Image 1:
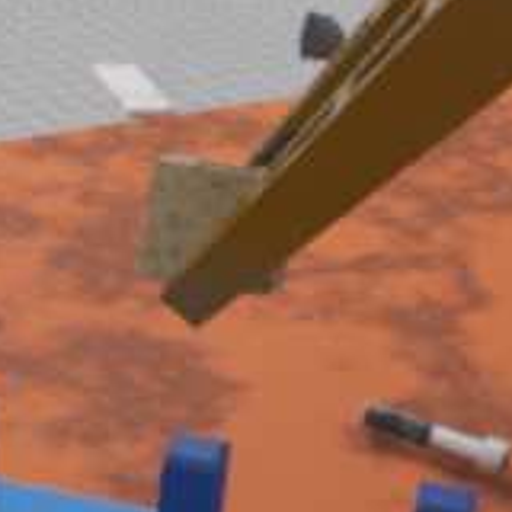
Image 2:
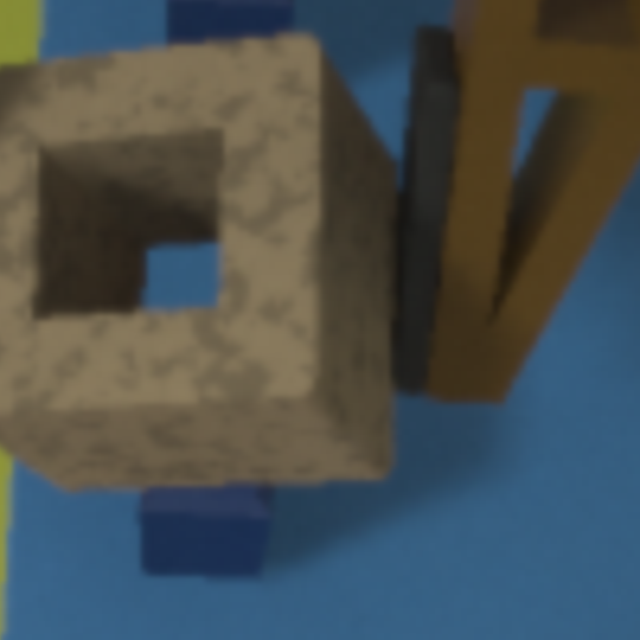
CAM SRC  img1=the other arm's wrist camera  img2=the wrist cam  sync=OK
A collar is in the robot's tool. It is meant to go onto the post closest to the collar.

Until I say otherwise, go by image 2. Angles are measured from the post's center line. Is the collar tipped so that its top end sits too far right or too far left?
left
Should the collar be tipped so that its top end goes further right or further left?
right
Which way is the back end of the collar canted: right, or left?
It's canted left.
